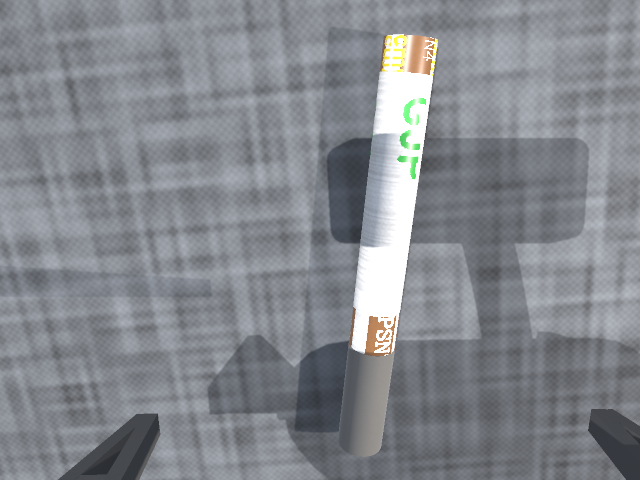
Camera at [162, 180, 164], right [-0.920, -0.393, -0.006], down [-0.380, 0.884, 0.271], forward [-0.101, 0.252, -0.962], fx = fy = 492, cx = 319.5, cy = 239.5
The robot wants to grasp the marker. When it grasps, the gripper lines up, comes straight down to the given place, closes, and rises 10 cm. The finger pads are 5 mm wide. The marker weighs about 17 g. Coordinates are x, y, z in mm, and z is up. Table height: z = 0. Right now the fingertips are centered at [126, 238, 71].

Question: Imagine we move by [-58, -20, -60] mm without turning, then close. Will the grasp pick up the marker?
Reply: No.
